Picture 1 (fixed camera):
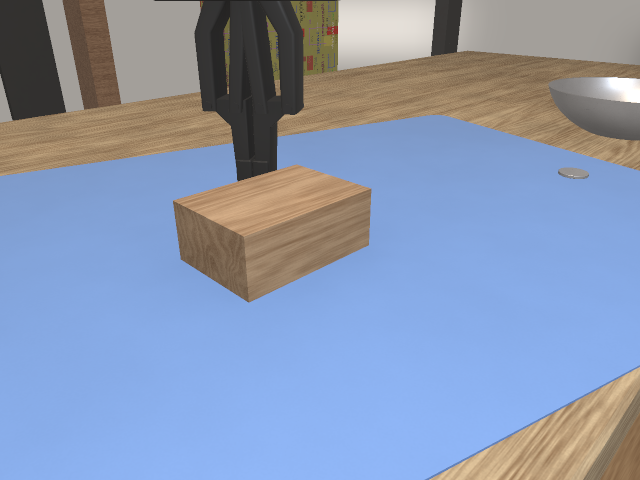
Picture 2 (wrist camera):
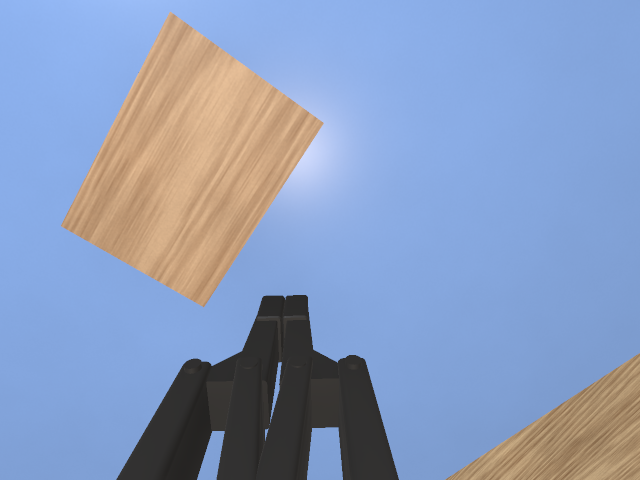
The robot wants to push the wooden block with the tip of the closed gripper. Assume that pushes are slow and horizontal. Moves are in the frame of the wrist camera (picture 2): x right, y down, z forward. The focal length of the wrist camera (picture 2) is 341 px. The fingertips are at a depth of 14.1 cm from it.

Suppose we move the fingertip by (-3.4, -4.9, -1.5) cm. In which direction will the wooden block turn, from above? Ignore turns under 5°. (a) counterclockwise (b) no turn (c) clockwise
c
